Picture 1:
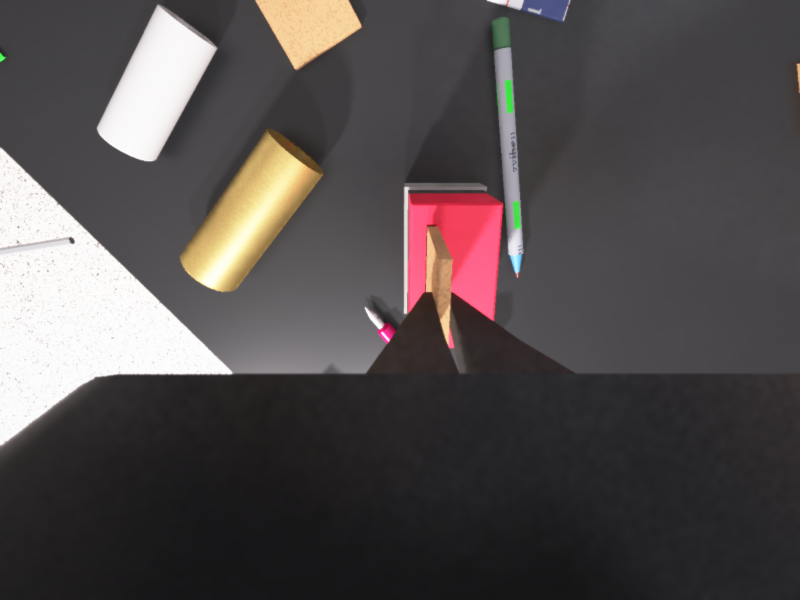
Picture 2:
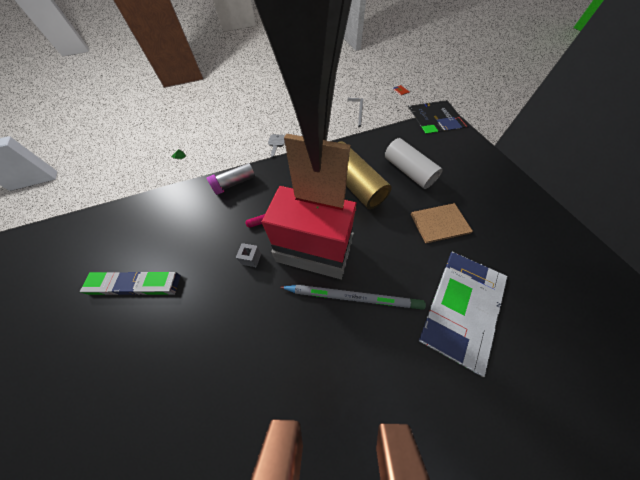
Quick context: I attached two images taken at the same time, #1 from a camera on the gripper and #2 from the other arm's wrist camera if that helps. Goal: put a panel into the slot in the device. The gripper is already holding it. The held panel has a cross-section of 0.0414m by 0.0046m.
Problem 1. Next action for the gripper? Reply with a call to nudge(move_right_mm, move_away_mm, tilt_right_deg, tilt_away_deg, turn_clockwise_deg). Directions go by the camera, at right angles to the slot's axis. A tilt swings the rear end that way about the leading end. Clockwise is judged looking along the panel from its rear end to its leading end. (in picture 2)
nudge(0.1, 0.0, 0, 0, 0)
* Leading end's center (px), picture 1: (431, 272)
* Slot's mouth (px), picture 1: (430, 270)
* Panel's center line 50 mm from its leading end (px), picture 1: (441, 313)
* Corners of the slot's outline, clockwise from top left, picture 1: (426, 224), (437, 224), (435, 312), (424, 312)
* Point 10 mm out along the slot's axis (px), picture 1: (432, 276)
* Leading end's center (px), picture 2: (319, 200)
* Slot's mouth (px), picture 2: (319, 202)
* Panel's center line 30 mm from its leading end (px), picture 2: (318, 173)
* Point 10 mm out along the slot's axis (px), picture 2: (319, 194)
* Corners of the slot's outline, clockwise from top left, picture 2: (296, 195), (344, 205), (342, 210), (294, 199)
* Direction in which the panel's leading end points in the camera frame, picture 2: [0.01, 0.47, 0.88]
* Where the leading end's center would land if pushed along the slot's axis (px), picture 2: (319, 202)
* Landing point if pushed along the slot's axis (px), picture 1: (431, 270)
